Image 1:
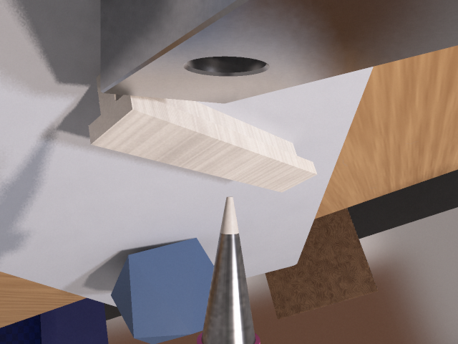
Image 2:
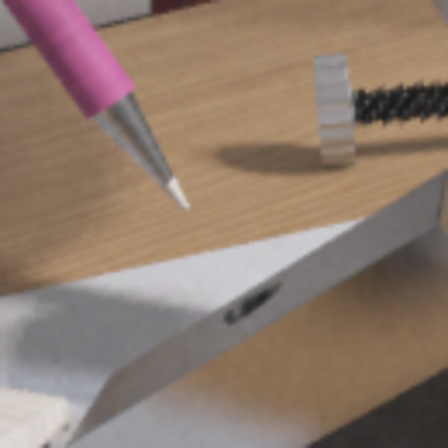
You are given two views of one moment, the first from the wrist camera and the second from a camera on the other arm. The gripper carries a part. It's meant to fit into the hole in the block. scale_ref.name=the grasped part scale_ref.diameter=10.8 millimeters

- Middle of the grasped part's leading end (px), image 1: (229, 196)
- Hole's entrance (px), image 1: (226, 67)
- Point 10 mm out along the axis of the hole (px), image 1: (226, 126)
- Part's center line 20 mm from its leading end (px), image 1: (228, 314)
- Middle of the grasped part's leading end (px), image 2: (186, 209)
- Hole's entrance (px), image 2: (251, 303)
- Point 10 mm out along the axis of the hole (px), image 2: (220, 260)
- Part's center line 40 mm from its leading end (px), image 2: (61, 34)
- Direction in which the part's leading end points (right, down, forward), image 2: [0.58, 0.81, 0.08]
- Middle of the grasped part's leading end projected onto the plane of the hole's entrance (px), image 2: (253, 302)
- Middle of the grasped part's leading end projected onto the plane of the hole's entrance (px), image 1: (230, 66)

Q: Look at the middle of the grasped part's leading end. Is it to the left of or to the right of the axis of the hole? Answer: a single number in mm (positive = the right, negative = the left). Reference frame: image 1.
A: 0.7

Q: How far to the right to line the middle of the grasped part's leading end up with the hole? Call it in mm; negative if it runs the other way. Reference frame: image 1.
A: -0.7
